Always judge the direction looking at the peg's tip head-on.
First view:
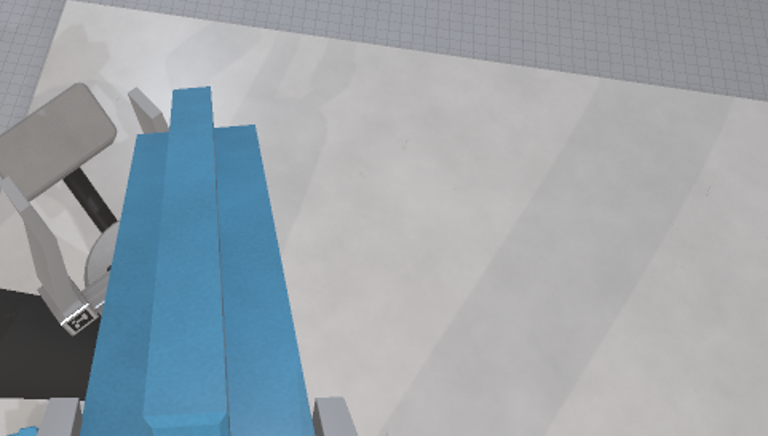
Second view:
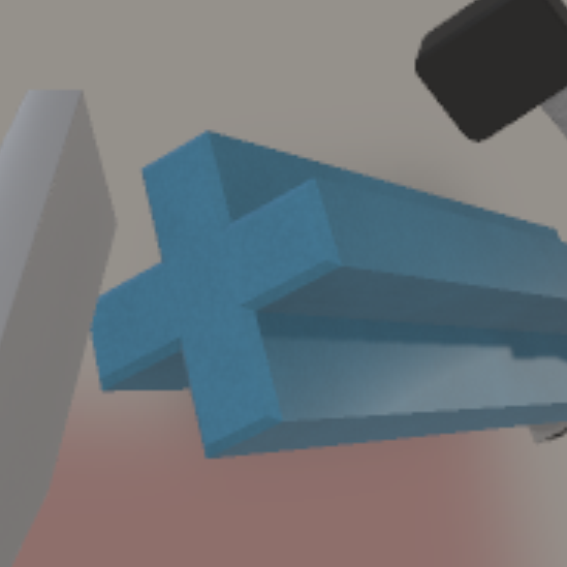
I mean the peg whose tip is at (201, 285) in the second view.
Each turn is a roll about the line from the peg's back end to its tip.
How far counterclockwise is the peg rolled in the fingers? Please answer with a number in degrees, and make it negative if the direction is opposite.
-5

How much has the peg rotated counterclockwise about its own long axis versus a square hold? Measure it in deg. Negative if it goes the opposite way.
-5
